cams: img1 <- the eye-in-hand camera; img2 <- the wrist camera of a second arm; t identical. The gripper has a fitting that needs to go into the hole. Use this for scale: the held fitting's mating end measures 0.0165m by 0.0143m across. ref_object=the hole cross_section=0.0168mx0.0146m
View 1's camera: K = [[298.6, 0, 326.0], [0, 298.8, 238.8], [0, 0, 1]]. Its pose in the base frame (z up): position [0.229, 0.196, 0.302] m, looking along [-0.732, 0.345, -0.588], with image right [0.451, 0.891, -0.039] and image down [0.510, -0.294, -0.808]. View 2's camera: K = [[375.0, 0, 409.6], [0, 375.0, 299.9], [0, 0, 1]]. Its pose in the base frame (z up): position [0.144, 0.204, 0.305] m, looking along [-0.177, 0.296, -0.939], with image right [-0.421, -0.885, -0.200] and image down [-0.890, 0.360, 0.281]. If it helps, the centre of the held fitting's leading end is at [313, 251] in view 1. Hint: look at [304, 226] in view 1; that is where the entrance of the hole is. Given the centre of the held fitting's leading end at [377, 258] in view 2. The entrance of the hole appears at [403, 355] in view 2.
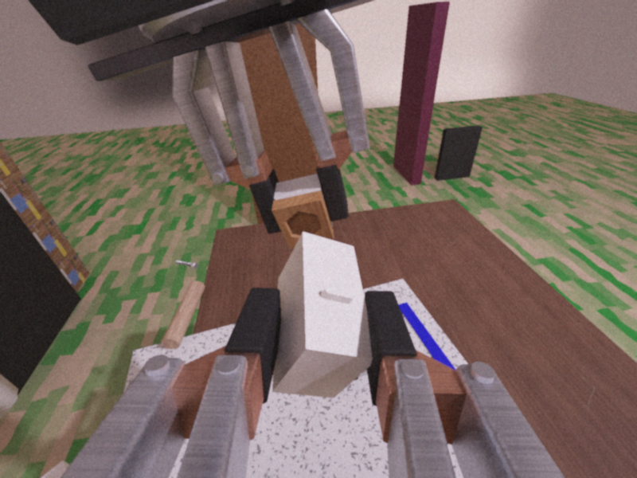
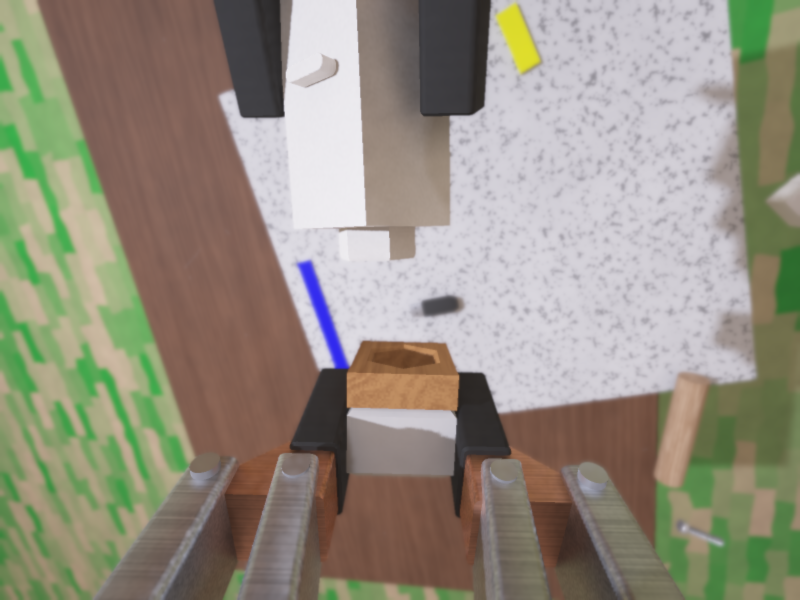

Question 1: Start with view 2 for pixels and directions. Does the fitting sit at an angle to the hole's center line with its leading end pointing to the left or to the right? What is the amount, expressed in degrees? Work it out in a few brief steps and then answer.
Leading end at [377, 258]
30 mm back along its center line: [371, 107]
If it were straight, that would be at [380, 108]
The difference has a component of 8.8 px to the left
At about 5.03 px/mm, that's 8.8 / 5.03 = 1.7 mm
Its tail end leans asin(1.7 / 30) = 3° that way, so its leading end points to the right
=> Right, 3°
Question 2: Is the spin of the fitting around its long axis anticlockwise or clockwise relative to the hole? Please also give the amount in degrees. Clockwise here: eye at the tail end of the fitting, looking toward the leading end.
Anticlockwise, 21°
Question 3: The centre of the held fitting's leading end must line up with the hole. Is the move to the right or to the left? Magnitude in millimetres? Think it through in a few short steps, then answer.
Leading end at [377, 258], hole at [403, 355]
Gap along the axis ≈ 22.8 mm
Pushed straight in, it lands at [375, 361]
Its miss has a component of 28.0 px to the left
Scale that way ≈ 4.37 px/mm
Offset = 28.0 / 4.37 = 6.4 mm
=> Right, 6.4 mm
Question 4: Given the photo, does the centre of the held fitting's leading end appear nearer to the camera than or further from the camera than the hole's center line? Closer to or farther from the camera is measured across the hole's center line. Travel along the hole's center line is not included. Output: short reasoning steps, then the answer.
View 2: leading end at [377, 258], hole at [403, 355]
View 1: leading end at [313, 251], hole at [304, 226]
Let g be the gap along the axis, d the offset away from view 2's camera, and s the offset to the right in view 2
s ≈ -6.4 mm
In view 2 it looks 20.2 mm out along the axis: 0.95 g + 0.3 d + 0.01 s = 20.2
In view 1 it looks 9.8 mm out along the axis: 0.66 g + 0.7 d + 0.27 s = 9.8
Solving: g = 23.0 mm, d = -5.2 mm
=> Nearer
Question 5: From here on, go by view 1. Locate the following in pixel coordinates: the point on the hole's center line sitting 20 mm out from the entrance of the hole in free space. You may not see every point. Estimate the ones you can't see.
[302, 257]
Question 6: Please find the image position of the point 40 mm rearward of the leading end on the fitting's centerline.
[319, 343]
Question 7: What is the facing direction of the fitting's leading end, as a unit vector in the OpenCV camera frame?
[-0.08, -0.67, 0.74]
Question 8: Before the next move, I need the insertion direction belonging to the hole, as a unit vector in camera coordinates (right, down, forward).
[-0.02, -0.69, 0.72]
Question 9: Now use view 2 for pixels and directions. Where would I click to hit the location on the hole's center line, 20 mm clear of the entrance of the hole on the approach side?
[406, 270]
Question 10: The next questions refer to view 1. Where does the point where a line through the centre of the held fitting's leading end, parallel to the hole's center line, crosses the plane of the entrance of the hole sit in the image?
[314, 215]
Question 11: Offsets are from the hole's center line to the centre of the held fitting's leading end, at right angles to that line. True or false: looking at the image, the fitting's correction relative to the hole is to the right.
False
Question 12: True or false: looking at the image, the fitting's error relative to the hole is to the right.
True
